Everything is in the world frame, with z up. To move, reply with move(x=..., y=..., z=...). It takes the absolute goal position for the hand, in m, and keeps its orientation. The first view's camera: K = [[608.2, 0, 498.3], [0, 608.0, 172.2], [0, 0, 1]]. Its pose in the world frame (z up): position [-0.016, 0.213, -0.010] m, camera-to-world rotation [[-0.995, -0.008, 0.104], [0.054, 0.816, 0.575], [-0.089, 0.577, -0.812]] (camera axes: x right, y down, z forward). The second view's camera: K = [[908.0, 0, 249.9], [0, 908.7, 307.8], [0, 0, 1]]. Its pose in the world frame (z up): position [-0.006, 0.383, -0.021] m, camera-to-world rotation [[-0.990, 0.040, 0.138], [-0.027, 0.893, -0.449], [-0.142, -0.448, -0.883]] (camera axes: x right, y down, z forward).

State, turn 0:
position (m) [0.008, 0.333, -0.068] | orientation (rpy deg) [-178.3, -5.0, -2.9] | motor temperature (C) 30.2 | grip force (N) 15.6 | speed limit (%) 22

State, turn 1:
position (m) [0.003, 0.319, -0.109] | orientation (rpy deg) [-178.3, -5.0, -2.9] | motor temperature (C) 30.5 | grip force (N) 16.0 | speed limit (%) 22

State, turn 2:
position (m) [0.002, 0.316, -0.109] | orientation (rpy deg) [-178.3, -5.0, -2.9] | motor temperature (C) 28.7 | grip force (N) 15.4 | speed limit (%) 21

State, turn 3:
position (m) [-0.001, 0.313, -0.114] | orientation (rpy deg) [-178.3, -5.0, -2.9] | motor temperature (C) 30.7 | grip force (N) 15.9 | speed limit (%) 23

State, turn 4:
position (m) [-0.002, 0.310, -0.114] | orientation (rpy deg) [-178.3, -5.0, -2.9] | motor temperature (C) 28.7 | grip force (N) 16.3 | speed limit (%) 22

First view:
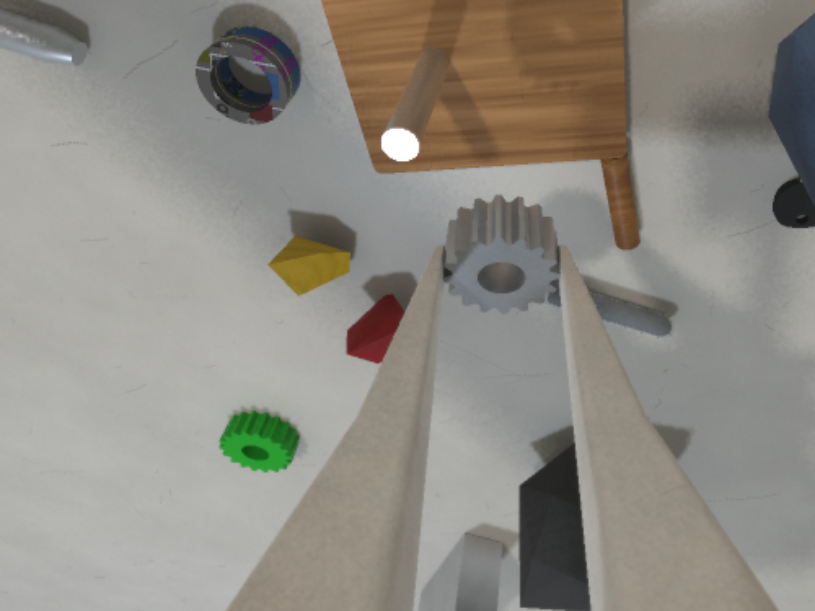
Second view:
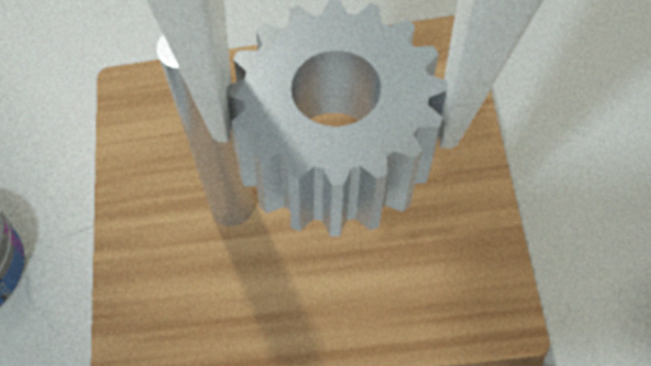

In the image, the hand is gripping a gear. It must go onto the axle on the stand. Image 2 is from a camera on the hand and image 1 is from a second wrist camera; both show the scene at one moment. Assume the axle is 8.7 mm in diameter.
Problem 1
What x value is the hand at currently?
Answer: -0.002
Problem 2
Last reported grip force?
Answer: 16.3 N
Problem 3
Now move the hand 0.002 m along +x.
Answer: move(x=0.000, y=0.310, z=-0.114)
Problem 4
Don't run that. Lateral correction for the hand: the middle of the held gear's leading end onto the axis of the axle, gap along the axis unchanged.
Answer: move(x=0.020, y=0.287, z=-0.114)
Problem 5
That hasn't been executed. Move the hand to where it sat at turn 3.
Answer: move(x=-0.001, y=0.313, z=-0.114)
